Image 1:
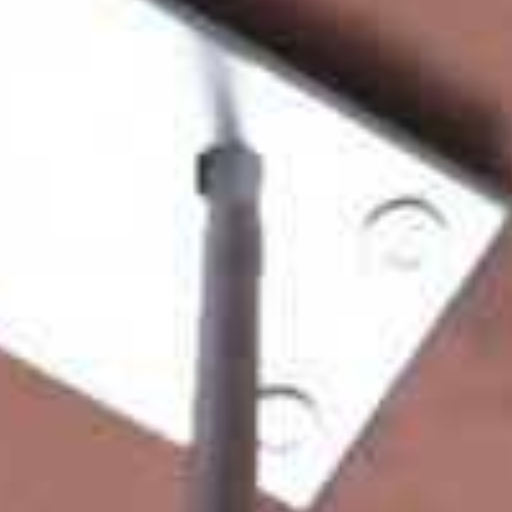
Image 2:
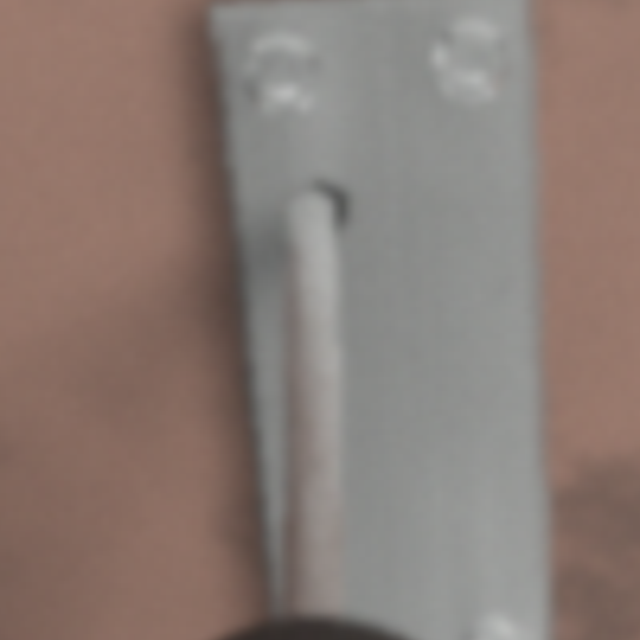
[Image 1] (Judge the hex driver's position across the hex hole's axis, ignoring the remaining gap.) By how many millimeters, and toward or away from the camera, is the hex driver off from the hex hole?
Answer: 0.7 mm toward the camera.

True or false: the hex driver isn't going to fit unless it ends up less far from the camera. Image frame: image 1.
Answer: False

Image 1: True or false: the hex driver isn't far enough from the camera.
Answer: True
